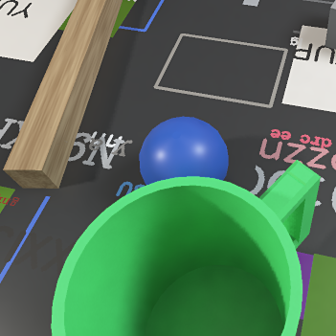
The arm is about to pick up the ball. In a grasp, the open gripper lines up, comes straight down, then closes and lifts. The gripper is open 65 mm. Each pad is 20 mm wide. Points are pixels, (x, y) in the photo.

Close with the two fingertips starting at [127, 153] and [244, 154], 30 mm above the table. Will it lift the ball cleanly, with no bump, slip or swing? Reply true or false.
true
